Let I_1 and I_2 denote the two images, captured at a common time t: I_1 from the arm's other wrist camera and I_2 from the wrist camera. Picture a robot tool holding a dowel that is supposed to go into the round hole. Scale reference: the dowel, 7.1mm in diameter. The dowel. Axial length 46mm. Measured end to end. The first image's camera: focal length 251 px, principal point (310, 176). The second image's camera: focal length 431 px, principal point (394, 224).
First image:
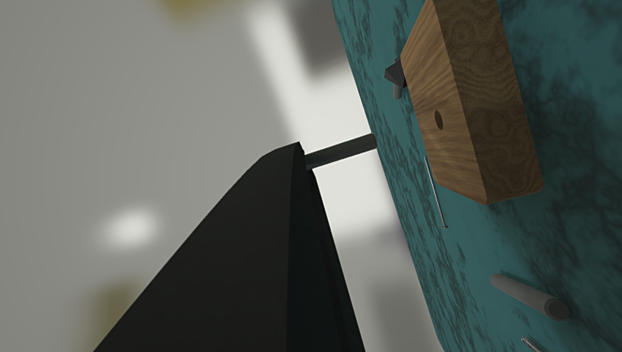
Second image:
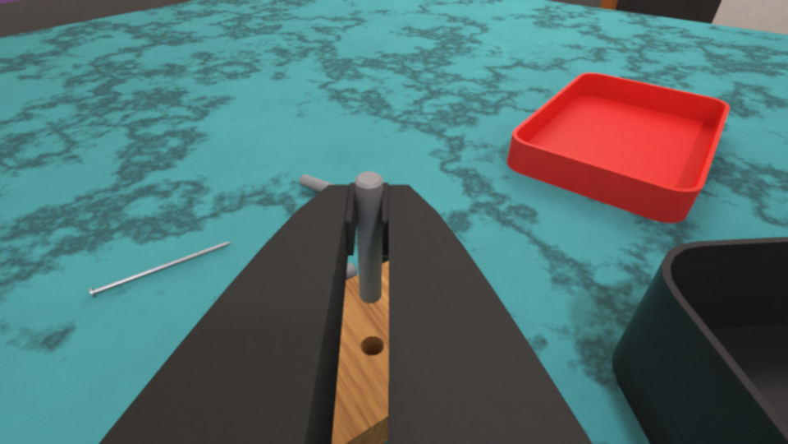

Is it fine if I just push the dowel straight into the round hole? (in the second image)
No. Tilt the dowel's tail end 2.6° farther from the camera, pivoting on its leading end. Then slide it straight in.
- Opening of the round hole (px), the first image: (438, 120)
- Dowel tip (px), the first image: (375, 140)
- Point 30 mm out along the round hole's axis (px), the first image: (366, 142)
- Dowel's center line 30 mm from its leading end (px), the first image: (309, 161)
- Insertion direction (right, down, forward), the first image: [0.94, -0.28, -0.21]
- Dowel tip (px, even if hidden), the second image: (370, 296)
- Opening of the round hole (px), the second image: (372, 345)
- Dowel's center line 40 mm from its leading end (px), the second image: (369, 195)
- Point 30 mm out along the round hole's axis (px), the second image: (370, 287)
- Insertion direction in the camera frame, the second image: [-0.01, 0.78, 0.62]
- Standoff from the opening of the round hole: 26.1 mm
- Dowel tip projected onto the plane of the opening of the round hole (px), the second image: (372, 346)
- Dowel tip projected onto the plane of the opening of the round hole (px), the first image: (438, 120)
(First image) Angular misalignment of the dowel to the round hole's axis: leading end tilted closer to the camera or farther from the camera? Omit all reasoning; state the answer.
Farther
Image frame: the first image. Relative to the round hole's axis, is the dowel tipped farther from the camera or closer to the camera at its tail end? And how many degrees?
Closer, 2.6°
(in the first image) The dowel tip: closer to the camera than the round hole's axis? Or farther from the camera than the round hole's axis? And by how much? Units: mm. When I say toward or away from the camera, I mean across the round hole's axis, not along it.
Closer, 0.1 mm
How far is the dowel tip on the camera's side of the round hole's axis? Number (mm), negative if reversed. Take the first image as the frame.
+0.1
